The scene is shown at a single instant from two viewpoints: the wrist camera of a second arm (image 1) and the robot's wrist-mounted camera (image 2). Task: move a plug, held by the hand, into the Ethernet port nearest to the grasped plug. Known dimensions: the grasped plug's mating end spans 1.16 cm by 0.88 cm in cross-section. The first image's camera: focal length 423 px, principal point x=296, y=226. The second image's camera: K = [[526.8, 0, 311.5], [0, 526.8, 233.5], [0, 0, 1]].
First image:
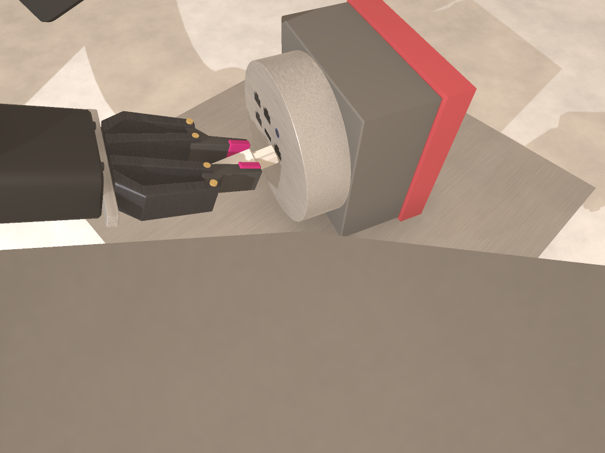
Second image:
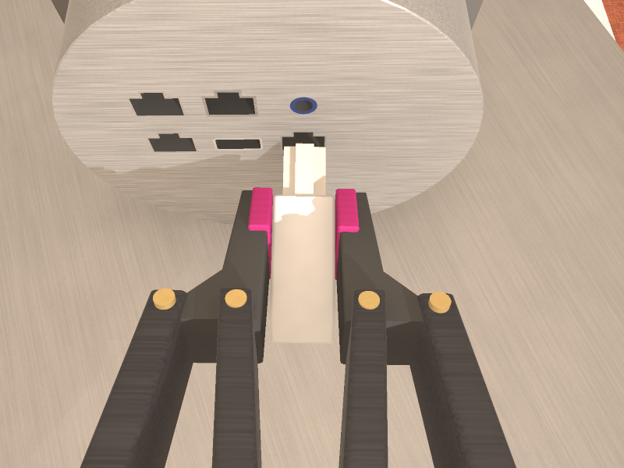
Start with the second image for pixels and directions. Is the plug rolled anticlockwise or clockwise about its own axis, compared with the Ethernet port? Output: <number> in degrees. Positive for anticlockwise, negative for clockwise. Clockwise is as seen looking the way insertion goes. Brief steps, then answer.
Across its tip, its midline runs from x=284, y=150 to x=325, y=151
Matched to the Ethernet port, that would run from x=284, y=150 to x=325, y=151
So it's rolled about 0°
Final answer: 0

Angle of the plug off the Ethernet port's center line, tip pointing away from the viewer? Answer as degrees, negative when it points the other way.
-10

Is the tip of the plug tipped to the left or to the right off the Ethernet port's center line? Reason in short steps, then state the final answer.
Tip at x=304, y=150
50 mm back along its center line: x=302, y=329
If it were straight, that would be at x=308, y=324
The difference has a component of 6.7 px to the left
At about 3.93 px/mm, that's 6.7 / 3.93 = 1.7 mm
Its tail end leans asin(1.7 / 50) = 2° that way, so its tip points to the right
Final answer: right

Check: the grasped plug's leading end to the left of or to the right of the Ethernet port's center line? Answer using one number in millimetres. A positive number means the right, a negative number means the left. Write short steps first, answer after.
Tip at x=304, y=150, Ethernet port at x=303, y=143
Gap along the axis ≈ 2.0 mm
Pushed straight in, it lands at x=304, y=144
Its miss has a component of 1.2 px to the right
Scale that way ≈ 3.52 px/mm
Offset = 1.2 / 3.52 = 0.3 mm
Final answer: 0.3
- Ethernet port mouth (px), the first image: x=277, y=151
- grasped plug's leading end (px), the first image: x=275, y=153
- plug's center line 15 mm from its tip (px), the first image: x=255, y=161
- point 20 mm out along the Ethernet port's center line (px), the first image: x=250, y=159
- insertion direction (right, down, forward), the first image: [0.91, -0.32, 0.25]
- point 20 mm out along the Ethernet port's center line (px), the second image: x=304, y=206
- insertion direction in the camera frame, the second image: [-0.02, -0.92, 0.39]
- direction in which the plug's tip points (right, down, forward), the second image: [0.01, -0.97, 0.23]
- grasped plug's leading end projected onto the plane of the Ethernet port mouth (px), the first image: x=277, y=152

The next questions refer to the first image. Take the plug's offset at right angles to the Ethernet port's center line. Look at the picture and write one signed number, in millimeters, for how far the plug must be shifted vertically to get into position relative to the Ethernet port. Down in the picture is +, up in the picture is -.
-0.7 mm

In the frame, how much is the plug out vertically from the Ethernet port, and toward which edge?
0.7 mm, toward the bottom edge
